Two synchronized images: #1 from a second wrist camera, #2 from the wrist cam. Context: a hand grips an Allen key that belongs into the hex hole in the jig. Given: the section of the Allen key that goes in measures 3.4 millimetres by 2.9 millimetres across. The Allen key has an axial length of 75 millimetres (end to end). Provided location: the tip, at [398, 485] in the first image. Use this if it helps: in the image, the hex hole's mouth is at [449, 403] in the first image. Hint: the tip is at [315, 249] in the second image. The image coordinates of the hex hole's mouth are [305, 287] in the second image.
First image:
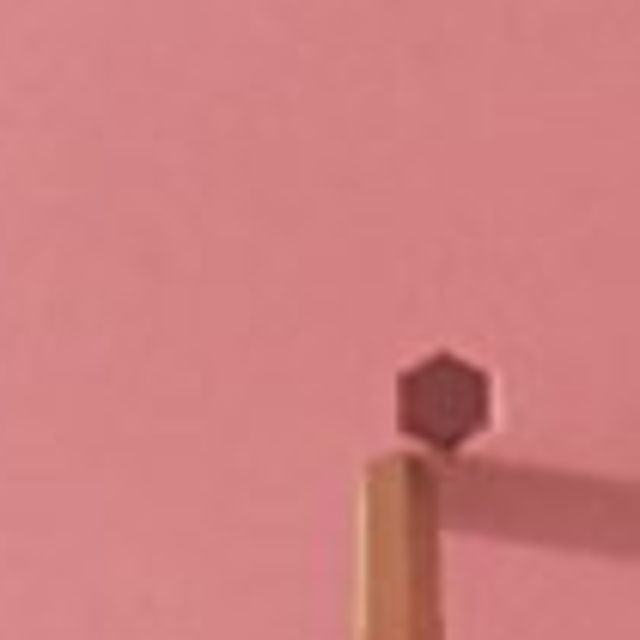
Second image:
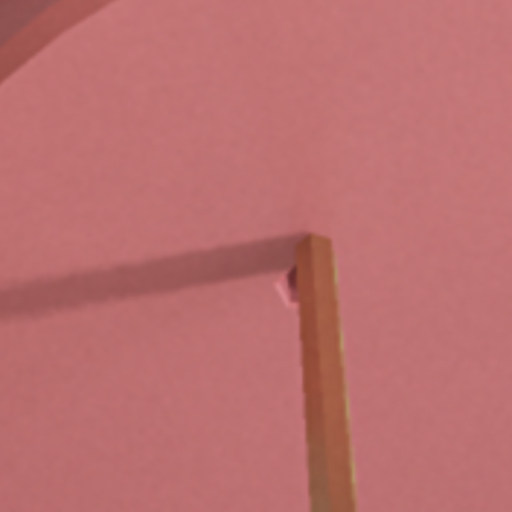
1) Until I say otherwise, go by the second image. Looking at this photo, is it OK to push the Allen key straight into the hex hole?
No. Tilt the Allen key's tail end 6.4° further from the camera, pivoting on its tip. Roll it 11.3° anticlockwise, as seen from its tail end. Move the Allen key 1.0 mm to the left and 3.8 mm further from the camera. Then push it straight in.
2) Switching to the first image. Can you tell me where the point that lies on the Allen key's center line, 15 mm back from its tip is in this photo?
[399, 587]
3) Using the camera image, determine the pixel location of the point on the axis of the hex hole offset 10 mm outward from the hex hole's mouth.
[458, 438]
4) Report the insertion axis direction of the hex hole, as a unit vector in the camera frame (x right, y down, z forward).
[0.10, -0.18, 0.98]
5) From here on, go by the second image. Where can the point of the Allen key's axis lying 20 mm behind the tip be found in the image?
[326, 401]
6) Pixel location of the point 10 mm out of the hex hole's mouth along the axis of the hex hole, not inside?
[312, 371]
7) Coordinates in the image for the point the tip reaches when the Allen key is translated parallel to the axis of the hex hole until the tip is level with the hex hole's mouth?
[315, 247]
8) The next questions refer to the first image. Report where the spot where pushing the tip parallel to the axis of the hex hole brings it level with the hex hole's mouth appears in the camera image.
[398, 484]
